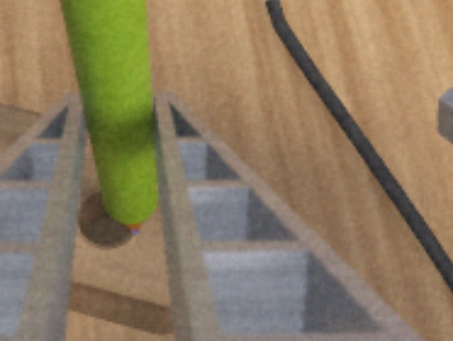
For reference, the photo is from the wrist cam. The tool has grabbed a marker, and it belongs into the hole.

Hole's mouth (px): (106, 216)
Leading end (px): (135, 231)
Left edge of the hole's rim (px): (77, 214)
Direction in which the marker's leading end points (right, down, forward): [0.07, 0.47, 0.88]
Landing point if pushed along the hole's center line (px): (134, 234)
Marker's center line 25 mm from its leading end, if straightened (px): (139, 193)
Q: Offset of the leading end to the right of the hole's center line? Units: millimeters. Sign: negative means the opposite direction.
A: +6.7
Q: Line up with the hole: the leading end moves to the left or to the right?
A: Left
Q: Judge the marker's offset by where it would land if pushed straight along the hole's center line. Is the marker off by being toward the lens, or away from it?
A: Toward the lens, 3.8 mm.
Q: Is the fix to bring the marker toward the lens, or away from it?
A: Away from the lens, 3.8 mm.
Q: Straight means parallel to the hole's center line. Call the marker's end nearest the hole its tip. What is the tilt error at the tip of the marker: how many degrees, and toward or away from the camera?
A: 3.6° toward the camera
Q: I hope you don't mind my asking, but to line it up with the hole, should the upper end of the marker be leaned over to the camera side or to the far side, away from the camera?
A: Camera side
